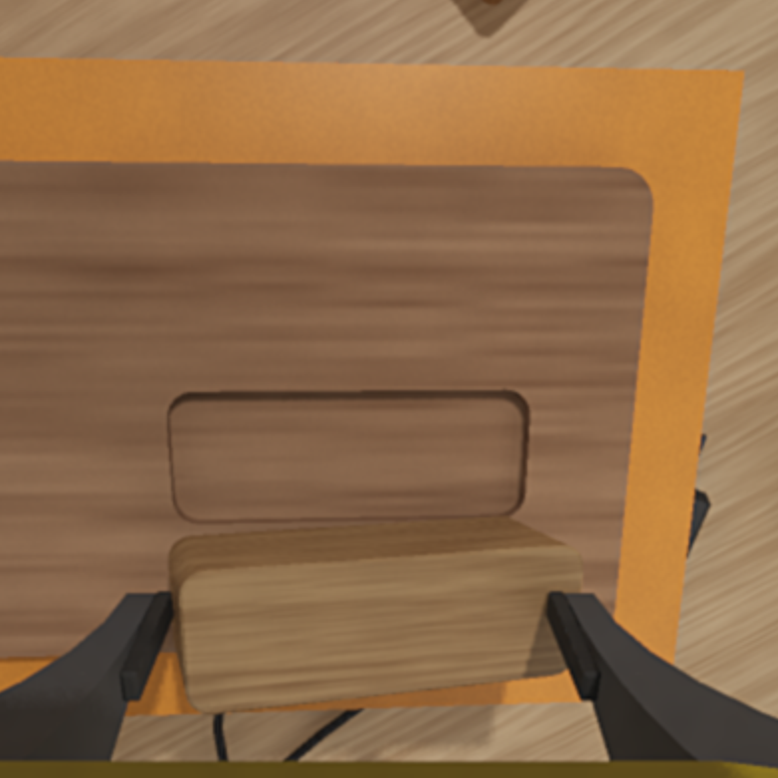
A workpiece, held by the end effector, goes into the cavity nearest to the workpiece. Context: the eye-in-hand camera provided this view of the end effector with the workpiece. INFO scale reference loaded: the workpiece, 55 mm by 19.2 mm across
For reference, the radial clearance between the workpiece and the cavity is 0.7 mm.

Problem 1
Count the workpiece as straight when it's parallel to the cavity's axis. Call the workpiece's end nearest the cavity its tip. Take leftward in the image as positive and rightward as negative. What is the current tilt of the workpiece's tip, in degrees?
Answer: 11.2°
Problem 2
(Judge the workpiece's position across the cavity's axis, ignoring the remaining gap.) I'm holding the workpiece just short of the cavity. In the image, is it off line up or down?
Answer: down
